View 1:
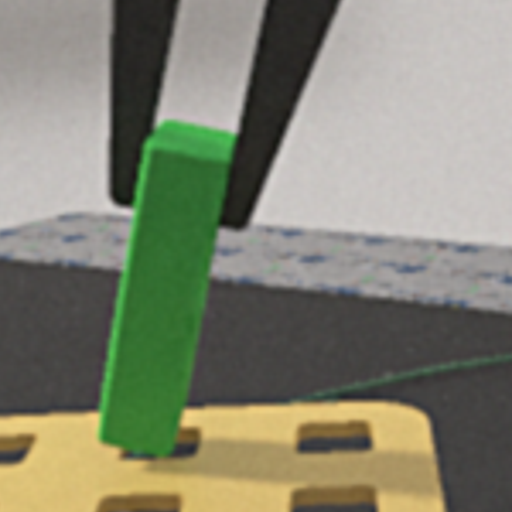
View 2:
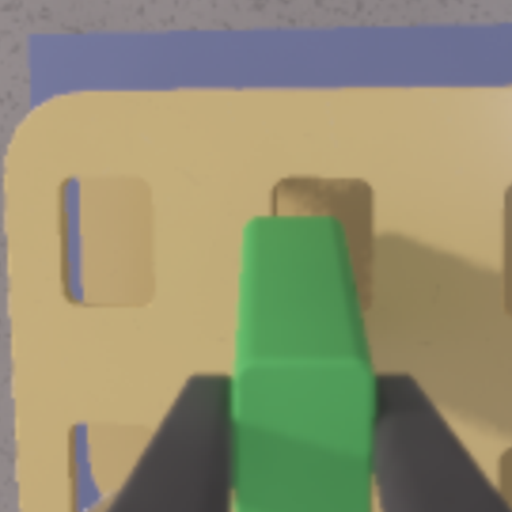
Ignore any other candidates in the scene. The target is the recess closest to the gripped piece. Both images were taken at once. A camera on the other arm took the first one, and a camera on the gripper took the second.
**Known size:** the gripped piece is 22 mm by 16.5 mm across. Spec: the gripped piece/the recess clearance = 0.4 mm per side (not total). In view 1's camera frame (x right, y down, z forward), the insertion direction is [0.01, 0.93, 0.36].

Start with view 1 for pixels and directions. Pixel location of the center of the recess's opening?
(161, 443)
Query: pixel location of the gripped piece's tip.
(140, 429)
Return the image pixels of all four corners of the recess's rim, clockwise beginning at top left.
(130, 429), (205, 426), (195, 458), (116, 461)
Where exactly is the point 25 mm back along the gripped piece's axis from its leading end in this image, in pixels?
(158, 324)
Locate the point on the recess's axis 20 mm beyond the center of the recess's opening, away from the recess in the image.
(155, 355)
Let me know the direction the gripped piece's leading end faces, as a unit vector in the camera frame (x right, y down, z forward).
[-0.25, 0.85, 0.47]
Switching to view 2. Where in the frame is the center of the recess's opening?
(322, 246)
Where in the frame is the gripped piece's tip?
(293, 280)
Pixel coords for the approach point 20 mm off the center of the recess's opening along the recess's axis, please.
(294, 261)
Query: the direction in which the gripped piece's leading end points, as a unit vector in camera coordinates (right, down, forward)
[0.00, -0.32, 0.95]
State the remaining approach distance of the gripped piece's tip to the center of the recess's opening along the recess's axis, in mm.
5.0 mm
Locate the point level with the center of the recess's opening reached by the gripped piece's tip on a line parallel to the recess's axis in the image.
(300, 276)
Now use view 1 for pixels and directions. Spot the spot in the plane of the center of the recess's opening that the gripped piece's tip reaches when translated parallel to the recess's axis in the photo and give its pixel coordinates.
(141, 451)
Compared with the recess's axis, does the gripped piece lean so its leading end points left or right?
left
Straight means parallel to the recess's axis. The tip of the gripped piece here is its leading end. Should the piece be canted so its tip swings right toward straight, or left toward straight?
Right
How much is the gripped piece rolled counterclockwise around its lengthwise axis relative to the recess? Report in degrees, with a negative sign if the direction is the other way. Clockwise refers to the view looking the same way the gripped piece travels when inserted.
-2
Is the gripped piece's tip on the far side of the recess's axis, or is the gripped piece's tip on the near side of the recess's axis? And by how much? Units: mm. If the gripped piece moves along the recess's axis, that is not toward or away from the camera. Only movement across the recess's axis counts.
4.5 mm to the near side
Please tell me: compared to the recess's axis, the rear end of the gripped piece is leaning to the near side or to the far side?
near side
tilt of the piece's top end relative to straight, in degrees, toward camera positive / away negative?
+11°
